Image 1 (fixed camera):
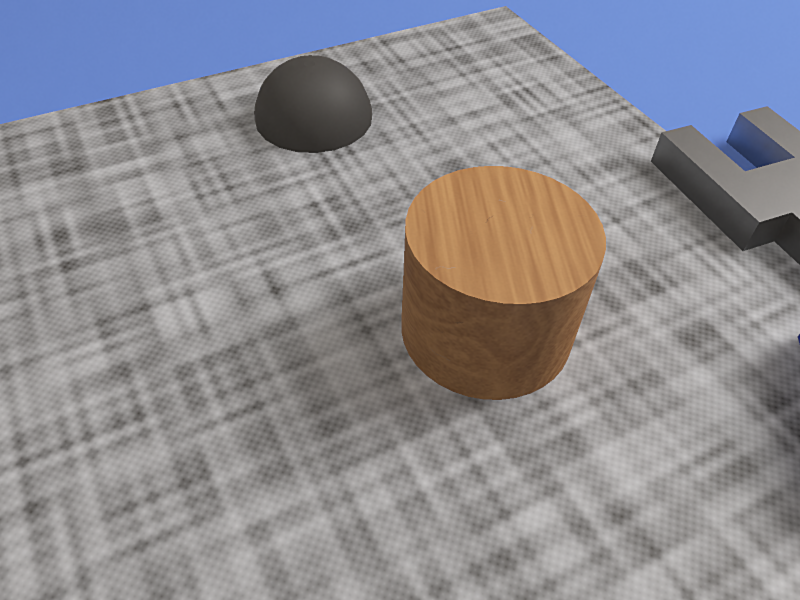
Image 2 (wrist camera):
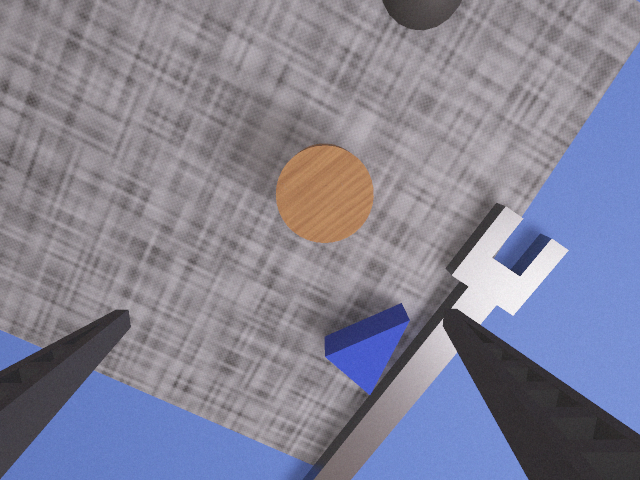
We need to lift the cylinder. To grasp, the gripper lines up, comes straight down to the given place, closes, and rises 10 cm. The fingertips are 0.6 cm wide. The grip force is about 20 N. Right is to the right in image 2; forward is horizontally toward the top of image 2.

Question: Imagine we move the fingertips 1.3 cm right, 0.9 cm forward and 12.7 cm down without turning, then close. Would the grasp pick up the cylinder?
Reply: Yes.

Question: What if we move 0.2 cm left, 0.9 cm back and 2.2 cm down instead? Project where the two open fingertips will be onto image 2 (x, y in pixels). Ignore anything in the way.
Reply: [156, 312] and [417, 311]

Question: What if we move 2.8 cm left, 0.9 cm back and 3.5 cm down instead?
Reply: [100, 298] and [340, 297]
